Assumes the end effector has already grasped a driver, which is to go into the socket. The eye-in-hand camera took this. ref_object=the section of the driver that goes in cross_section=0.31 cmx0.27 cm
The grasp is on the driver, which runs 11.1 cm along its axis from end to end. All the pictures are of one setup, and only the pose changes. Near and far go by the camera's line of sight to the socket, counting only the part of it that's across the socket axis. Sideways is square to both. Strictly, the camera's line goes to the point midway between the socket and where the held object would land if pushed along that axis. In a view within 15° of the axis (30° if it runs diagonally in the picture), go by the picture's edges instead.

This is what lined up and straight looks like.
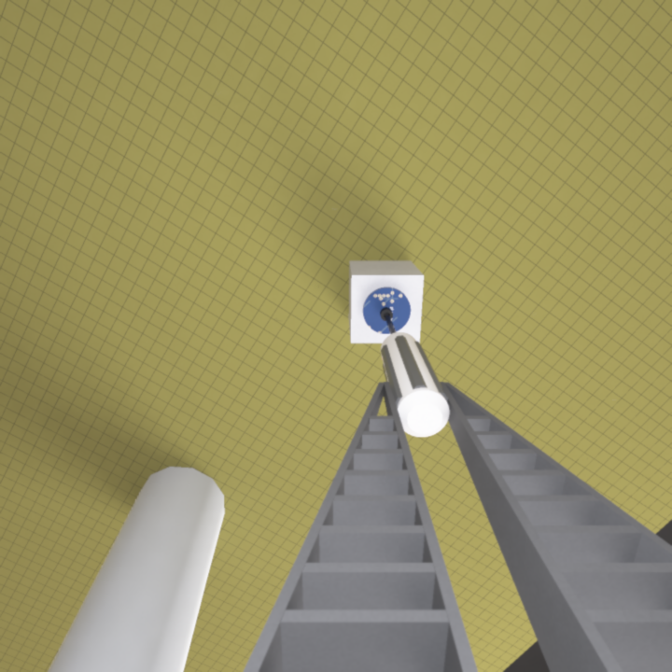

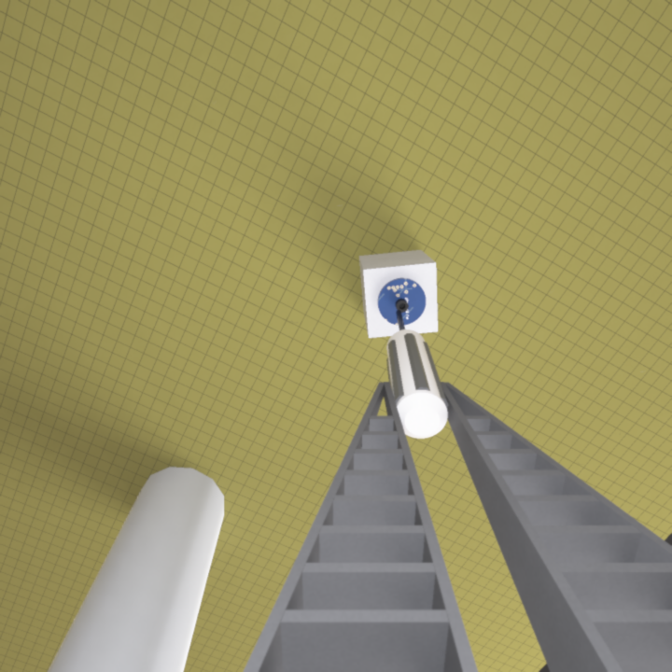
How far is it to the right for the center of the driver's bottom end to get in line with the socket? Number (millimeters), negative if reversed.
+3.2
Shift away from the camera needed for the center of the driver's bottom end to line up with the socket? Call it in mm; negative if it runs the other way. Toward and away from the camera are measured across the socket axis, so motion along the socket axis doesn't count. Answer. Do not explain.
-0.7
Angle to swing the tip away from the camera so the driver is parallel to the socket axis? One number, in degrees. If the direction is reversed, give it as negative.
+0.2
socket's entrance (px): (402, 306)
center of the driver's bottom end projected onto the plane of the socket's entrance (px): (397, 310)

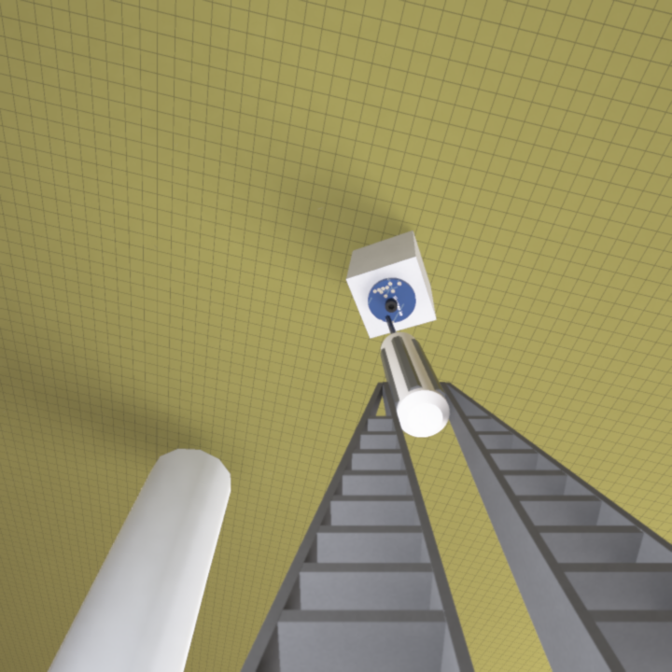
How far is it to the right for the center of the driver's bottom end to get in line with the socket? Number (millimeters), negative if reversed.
+1.8
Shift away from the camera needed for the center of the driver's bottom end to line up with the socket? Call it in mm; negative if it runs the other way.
-3.5
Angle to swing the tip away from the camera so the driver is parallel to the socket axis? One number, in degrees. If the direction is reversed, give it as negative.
-10.8
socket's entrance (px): (391, 307)
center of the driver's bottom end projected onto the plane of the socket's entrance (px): (387, 312)
